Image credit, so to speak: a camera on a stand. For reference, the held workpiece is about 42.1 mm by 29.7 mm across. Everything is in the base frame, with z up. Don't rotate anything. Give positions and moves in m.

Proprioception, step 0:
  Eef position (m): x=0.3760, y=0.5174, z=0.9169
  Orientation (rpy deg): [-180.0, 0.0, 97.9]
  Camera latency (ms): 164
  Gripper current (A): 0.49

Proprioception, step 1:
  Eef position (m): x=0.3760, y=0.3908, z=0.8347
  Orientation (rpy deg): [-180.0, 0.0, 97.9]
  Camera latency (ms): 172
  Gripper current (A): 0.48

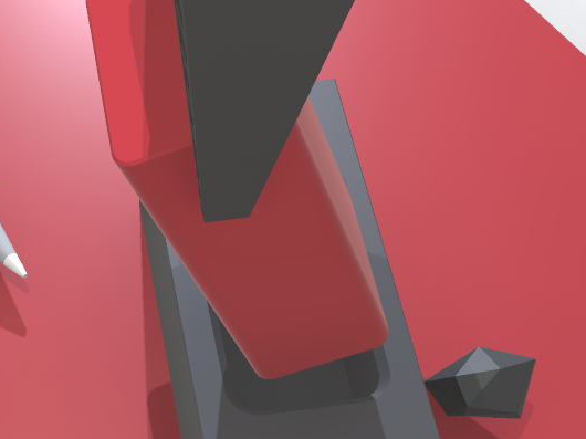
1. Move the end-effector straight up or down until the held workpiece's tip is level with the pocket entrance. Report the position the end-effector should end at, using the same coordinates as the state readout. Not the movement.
x=0.3760, y=0.3908, z=0.8226

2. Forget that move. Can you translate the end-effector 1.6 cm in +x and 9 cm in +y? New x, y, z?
x=0.3920, y=0.4808, z=0.8347

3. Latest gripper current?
0.48 A
